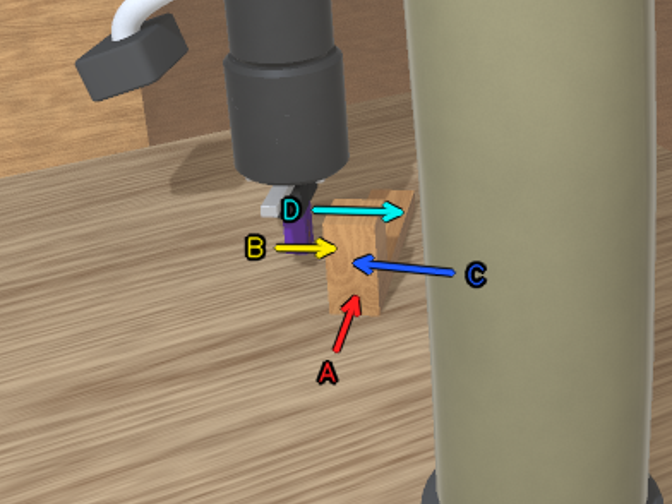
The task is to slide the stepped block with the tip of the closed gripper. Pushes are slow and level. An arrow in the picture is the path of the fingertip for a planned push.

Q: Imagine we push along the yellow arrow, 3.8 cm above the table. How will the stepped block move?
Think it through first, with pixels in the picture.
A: The push goes from [277, 247] to [332, 248].
In the picture, it goes mostly right.
The center of mass is at [367, 247]. Projected to the push's height, it's at [365, 212].
The push's line passes below the center of mass.
Pushing right, below the center of mass, turns it counterclockwise.
Answer: It slides, and turns counterclockwise by about 10° (seen from above).
